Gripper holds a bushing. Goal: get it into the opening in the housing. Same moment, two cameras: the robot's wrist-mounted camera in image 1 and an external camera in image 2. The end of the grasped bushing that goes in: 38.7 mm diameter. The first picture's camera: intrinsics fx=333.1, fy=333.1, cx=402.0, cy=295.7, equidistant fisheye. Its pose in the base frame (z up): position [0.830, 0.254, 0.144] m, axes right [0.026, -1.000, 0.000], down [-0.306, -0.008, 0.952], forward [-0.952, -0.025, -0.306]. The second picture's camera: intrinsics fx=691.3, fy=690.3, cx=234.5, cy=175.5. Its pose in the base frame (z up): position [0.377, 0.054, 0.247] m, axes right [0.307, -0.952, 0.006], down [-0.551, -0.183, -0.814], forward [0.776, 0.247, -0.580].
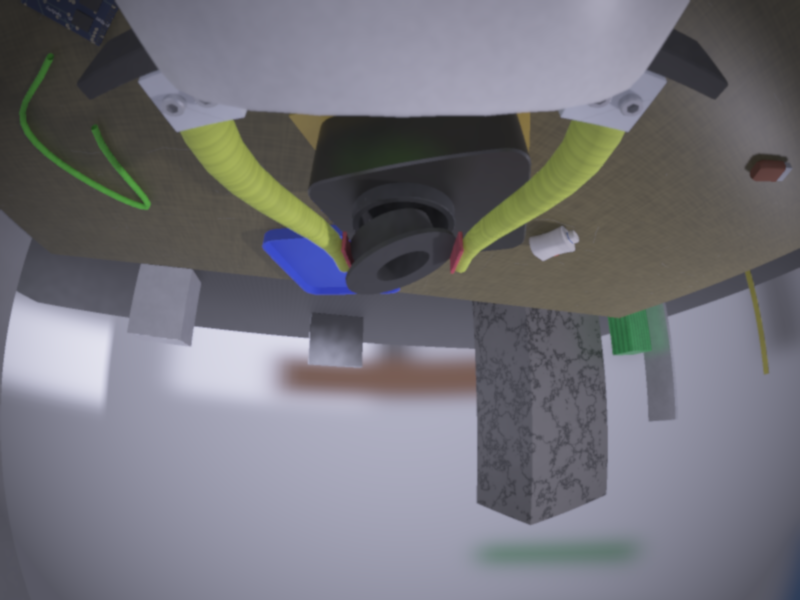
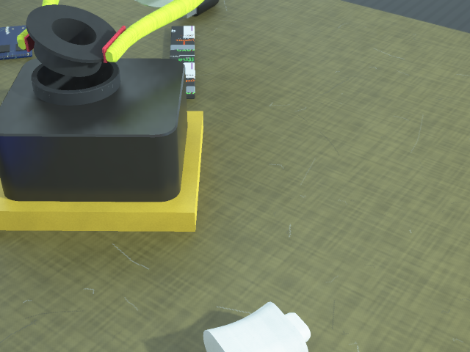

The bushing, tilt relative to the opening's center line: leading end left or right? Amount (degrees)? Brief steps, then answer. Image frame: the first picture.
Leading end at (389, 235)
10 mm back along its center line: (397, 253)
If it were straight, that would be at (389, 254)
The difference has a component of 8.3 px right
At about 2.24 px/mm, that's 8.3 / 2.24 = 3.7 mm
Its tail end leans asin(3.7 / 10) = 22° that way, so its leading end points left
Final answer: 22° left
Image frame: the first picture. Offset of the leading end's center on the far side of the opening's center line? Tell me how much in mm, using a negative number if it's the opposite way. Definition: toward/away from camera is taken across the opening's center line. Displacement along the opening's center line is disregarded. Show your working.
The first picture: leading end at (389, 235), opening at (403, 226)
The second picture: leading end at (67, 55), opening at (75, 72)
Let g be the gap along the axis, d the offset away from the first picture's camera, and s the offset to the right in the first picture
s ≈ -6.5 mm
In the first picture it looks 3.8 mm out along the axis: 0.87 g + 0.5 d + 0.01 s = 3.8
In the second picture it looks 9.8 mm out along the axis: 0.9 g - 0.38 d - 0.23 s = 9.8
Solving: g = 7.2 mm, d = -4.8 mm
Final answer: -4.8
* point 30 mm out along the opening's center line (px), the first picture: (403, 285)
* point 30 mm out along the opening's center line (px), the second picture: (68, 23)
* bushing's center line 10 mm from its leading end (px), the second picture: (71, 41)
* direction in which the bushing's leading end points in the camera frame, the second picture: [-0.36, 0.70, 0.62]
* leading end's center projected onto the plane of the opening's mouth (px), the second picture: (69, 67)
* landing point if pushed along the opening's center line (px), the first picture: (389, 221)
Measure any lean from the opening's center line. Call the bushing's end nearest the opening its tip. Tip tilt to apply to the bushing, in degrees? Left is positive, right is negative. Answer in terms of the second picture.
-19°
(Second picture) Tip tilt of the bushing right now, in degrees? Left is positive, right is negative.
+19°
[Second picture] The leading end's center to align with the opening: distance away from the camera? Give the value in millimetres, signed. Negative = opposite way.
-7.5
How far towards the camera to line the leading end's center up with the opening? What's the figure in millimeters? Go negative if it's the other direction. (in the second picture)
+7.5
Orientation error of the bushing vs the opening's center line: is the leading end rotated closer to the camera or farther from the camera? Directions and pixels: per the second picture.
farther
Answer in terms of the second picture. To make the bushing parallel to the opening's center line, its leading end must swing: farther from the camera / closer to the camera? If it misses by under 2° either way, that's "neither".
closer
